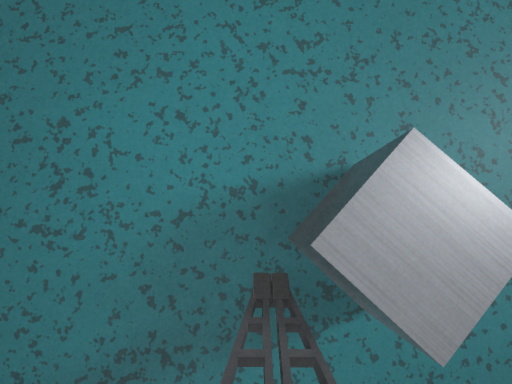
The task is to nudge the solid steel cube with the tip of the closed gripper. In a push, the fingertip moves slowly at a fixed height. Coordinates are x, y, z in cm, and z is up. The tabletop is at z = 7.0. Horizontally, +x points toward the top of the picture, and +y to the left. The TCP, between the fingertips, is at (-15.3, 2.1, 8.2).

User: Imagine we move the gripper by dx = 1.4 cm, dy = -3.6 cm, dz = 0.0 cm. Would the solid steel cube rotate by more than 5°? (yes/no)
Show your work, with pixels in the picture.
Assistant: The push goes from (270, 277) to (339, 248).
In the picture, it goes mostly right.
The center of mass is at (385, 237). Projected to the push's height, it's at (369, 236).
The push's line passes through the center of mass.
Pushing right, through the center of mass, slides it with almost no turn.
Answer: no

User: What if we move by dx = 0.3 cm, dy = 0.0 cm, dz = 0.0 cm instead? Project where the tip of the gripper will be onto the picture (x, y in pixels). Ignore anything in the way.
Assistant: (270, 271)

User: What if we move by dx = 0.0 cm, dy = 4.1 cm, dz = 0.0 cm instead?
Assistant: (188, 277)

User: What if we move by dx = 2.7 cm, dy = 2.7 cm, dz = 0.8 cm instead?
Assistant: (215, 223)

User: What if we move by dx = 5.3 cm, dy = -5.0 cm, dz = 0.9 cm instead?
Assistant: (368, 171)

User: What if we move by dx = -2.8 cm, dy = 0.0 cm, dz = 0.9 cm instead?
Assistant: (272, 343)
